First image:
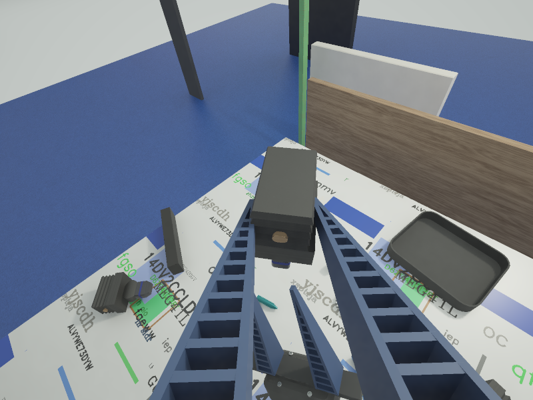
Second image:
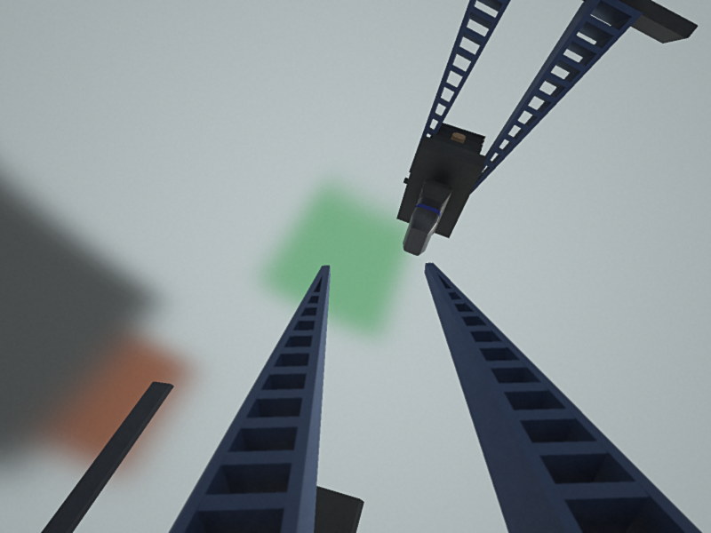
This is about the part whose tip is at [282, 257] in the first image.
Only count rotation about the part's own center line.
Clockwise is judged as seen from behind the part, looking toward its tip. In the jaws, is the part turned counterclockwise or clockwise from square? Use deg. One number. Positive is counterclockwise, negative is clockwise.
-11
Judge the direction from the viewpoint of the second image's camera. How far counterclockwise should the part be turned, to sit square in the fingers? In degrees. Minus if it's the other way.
-11
